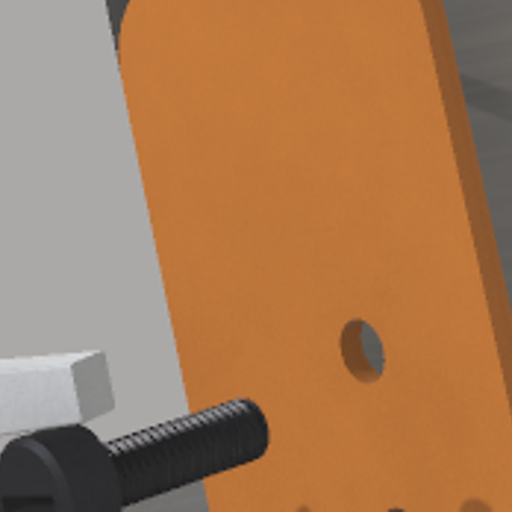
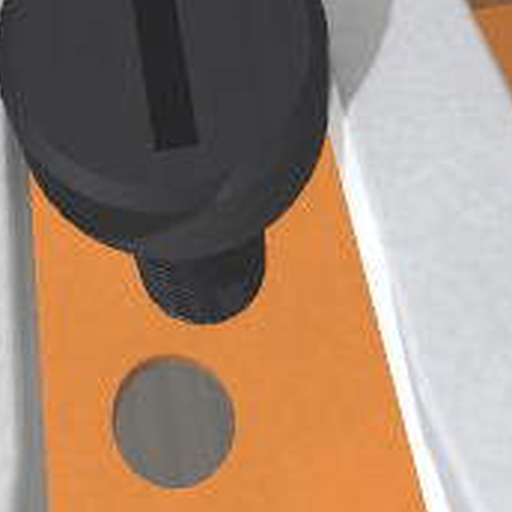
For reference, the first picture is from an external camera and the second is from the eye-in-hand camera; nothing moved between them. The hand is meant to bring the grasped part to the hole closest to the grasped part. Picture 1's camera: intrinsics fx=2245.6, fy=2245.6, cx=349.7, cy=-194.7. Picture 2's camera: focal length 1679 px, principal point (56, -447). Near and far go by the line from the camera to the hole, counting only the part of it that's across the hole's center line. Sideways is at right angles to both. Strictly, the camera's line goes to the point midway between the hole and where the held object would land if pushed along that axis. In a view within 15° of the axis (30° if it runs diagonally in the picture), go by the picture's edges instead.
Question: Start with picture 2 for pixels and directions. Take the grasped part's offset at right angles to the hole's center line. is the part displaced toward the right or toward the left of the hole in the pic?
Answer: toward the right
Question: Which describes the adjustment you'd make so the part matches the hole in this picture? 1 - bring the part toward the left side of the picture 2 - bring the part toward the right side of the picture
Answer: 1
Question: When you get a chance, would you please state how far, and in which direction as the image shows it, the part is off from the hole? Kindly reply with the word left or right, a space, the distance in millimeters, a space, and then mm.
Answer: right 4.0 mm
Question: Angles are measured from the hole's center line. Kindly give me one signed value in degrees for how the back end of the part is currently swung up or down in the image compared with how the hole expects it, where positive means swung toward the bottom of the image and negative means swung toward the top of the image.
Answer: -2°
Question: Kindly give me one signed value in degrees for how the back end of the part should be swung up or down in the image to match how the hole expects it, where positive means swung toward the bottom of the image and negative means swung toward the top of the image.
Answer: +2°
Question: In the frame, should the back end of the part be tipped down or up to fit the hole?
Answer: down
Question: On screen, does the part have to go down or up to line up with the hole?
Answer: Down
